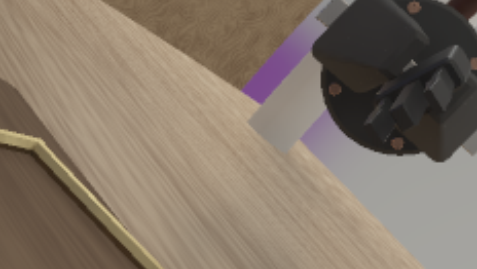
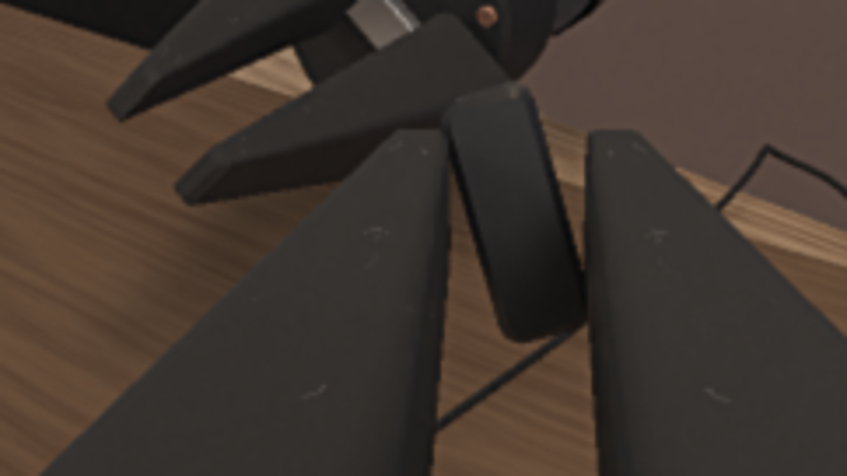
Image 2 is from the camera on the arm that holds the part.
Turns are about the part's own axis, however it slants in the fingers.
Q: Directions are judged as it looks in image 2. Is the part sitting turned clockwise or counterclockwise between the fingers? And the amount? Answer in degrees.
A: Counterclockwise, 16 degrees
